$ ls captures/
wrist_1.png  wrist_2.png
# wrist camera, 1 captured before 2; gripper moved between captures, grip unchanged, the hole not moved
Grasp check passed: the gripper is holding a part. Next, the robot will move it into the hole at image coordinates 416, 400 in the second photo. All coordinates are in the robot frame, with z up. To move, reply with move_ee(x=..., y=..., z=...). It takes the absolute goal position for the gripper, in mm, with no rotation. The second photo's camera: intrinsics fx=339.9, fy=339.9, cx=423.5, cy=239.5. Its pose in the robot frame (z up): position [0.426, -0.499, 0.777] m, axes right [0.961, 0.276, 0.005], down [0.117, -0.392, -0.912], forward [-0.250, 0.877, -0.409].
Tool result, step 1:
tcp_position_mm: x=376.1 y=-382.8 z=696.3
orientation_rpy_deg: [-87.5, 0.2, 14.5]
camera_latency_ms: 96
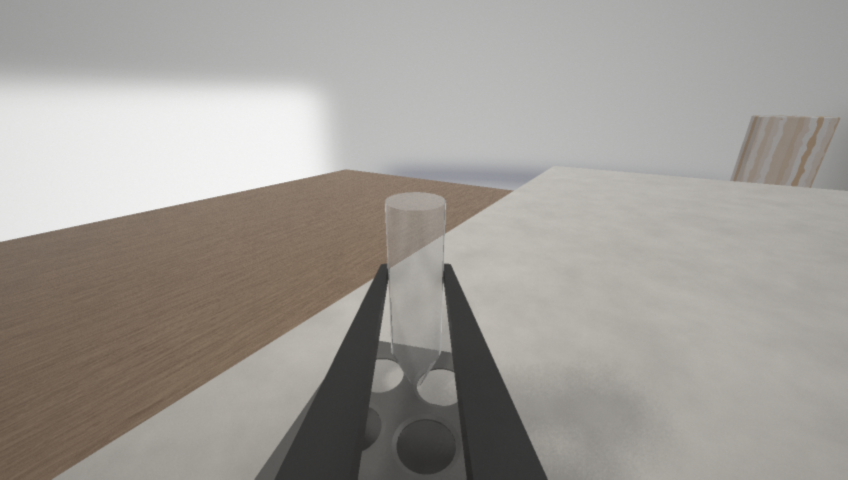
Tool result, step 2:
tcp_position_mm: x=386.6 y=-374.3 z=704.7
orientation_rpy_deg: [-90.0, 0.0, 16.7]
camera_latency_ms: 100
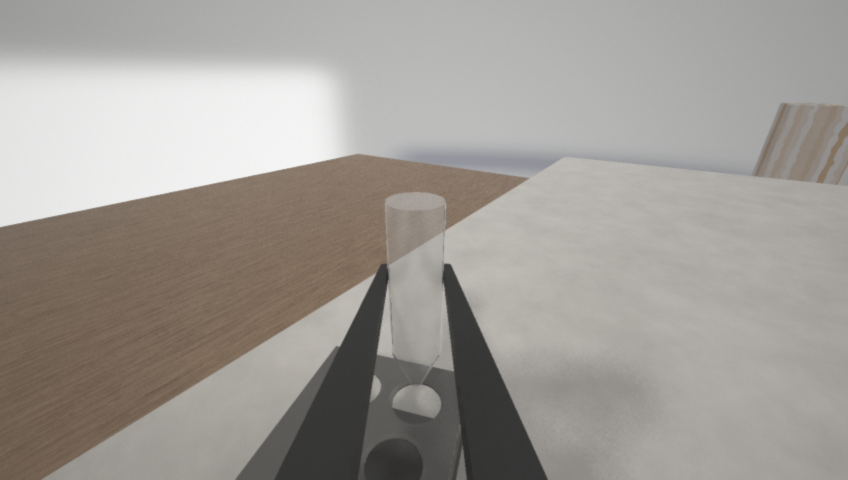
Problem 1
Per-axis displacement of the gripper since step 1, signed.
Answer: x=10.5 y=8.5 z=8.4

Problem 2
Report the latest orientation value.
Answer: [-90.0, 0.0, 16.7]

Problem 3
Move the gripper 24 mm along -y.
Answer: move_ee(x=386.6, y=-398.3, z=704.7)

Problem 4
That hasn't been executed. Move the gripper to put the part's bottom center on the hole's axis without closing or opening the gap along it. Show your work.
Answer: Now at x=386.6 y=-374.3 z=704.7
Move by x=0.1 y=0.0 z=0.0
x: 386.6 + 0.1 = 386.7
y: -374.3 + 0.0 = -374.3
z: 704.7 + 0.0 = 704.7
=> move_ee(x=386.7, y=-374.3, z=704.7)
